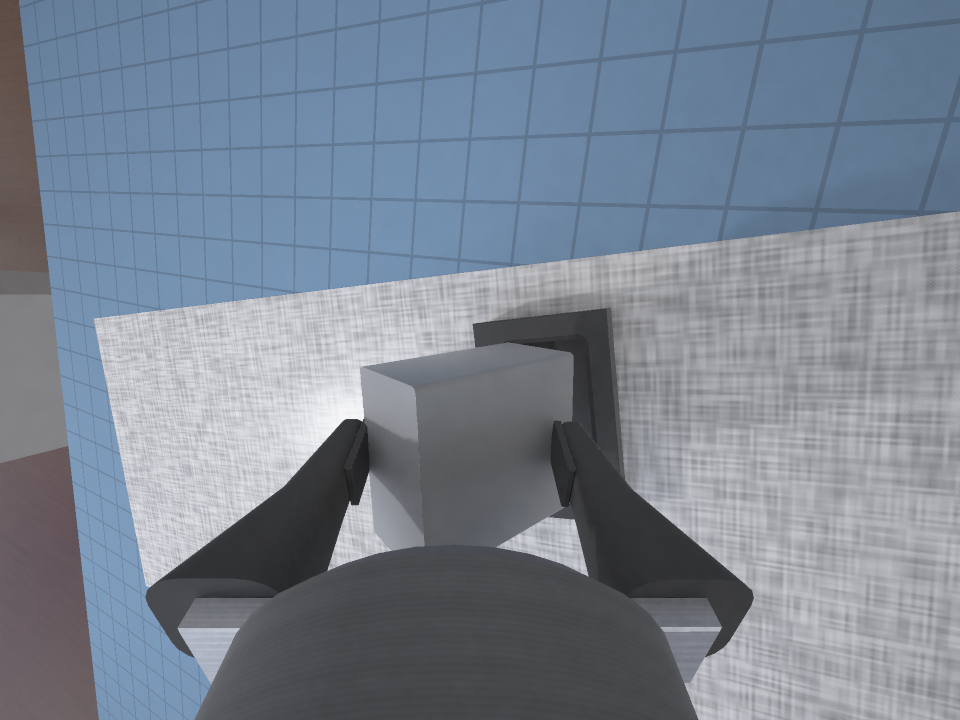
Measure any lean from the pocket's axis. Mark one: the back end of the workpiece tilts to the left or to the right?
left
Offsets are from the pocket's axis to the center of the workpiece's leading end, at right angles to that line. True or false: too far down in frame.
False
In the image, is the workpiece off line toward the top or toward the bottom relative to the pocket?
Toward the top
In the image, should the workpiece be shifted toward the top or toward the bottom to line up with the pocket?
Toward the bottom
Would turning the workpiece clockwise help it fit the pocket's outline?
No.
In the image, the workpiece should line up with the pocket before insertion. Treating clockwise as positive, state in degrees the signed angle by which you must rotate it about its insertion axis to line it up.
-8°
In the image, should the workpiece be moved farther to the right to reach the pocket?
No
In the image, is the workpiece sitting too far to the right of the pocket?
Yes
